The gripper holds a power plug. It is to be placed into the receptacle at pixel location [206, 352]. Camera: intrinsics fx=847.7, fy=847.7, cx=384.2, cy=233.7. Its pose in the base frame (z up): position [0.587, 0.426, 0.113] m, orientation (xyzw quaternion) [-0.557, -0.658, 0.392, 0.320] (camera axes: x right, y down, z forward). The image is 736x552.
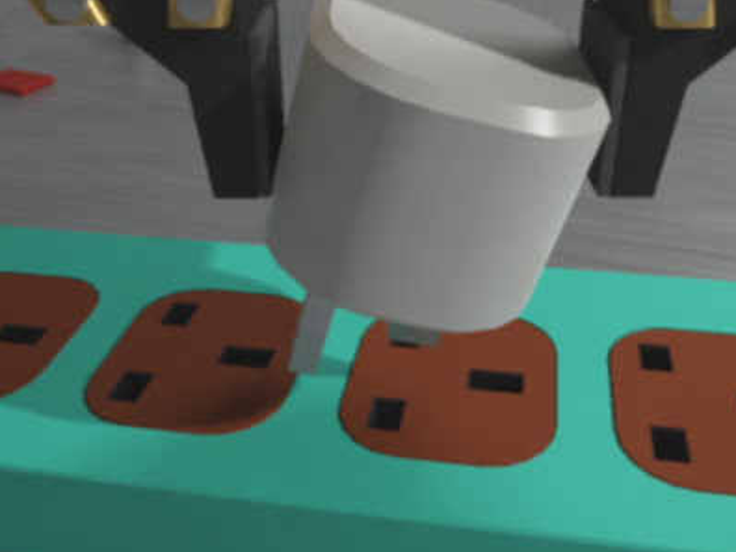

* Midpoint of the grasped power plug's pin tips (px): (365, 327)
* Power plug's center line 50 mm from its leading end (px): (461, 39)
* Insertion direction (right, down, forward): [0.02, 0.87, 0.49]
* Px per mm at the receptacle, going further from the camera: 3.3
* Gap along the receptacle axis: 12.8 mm
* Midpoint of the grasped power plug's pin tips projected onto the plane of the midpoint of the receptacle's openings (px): (367, 389)

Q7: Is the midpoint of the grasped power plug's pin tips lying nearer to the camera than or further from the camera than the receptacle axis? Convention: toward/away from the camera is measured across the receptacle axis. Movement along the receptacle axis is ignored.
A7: Nearer

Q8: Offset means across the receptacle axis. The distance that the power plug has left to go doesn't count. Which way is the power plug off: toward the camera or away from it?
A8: Toward the camera, 15.4 mm.

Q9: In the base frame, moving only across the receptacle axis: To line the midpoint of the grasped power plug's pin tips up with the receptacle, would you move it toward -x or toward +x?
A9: -x

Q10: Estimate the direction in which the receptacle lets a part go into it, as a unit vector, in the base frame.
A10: [0.00, 0.00, -1.00]

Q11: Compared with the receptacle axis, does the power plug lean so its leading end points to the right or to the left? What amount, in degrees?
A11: Left, 15°

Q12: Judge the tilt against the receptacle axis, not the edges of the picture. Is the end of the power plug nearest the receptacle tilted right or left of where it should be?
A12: left

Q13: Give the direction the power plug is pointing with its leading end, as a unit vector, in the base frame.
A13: [-0.01, -0.28, -0.96]

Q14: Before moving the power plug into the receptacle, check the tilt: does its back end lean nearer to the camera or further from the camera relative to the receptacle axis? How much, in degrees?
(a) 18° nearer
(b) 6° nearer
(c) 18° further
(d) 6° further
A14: b

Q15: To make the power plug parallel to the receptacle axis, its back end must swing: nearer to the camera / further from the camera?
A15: Further

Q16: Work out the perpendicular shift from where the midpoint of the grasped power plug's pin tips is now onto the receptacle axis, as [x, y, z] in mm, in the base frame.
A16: [-5.6, -30.8, 0.0]

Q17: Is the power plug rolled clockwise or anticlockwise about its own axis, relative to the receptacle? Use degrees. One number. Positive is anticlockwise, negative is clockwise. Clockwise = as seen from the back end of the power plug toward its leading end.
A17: 10

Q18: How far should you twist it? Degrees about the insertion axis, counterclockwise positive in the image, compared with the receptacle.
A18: -10

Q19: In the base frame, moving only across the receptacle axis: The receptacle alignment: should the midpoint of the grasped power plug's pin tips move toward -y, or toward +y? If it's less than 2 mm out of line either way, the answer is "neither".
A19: -y

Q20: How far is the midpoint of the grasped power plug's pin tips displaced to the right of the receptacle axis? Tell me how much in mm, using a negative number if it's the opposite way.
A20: 27.2

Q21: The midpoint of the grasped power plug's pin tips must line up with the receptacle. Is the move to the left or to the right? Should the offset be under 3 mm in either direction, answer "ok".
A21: Left
